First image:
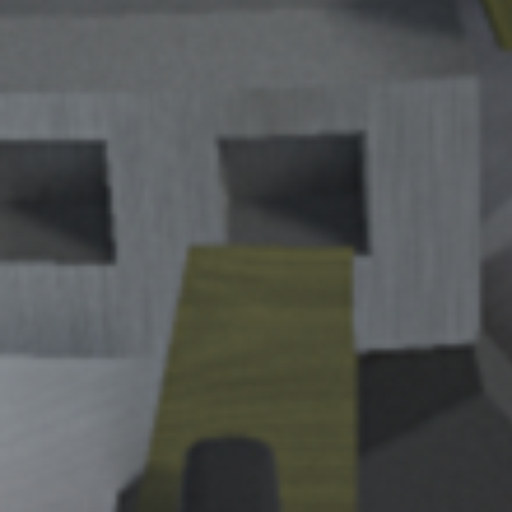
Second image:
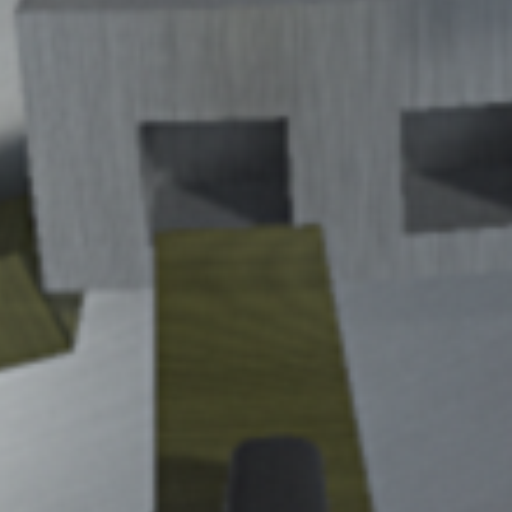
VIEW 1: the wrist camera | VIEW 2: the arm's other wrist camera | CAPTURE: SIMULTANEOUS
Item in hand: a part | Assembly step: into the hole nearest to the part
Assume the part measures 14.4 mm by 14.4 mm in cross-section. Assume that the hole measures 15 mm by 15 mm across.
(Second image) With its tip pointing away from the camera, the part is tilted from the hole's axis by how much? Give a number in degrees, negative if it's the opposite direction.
-1
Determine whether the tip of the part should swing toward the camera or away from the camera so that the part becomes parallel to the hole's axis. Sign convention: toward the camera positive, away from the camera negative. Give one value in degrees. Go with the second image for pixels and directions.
-1
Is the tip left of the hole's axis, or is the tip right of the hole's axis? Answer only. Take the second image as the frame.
Right
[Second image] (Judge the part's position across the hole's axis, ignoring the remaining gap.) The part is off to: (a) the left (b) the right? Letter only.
b
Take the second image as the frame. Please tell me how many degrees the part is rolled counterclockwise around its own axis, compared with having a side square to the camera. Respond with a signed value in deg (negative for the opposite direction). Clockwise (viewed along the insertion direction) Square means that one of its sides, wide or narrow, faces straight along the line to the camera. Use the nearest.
-2
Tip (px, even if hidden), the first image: [271, 308]
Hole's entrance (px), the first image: [295, 198]
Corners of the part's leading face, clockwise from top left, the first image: [197, 246], [346, 248], [344, 365], [200, 363]
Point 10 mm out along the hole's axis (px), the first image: [297, 247]
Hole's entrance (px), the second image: [216, 184]
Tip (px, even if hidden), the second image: [239, 289]
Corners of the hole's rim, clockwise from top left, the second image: [136, 122], [287, 117], [294, 242], [147, 247]
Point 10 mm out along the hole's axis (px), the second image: [213, 233]
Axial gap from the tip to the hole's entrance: 20.5 mm
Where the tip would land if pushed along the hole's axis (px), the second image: [241, 181]
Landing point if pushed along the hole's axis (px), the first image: [270, 201]
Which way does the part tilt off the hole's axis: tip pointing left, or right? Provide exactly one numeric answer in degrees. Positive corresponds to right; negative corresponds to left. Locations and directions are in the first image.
3
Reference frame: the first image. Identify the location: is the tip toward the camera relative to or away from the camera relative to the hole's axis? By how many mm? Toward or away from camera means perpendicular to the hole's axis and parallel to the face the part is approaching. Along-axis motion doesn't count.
Away, 0.2 mm
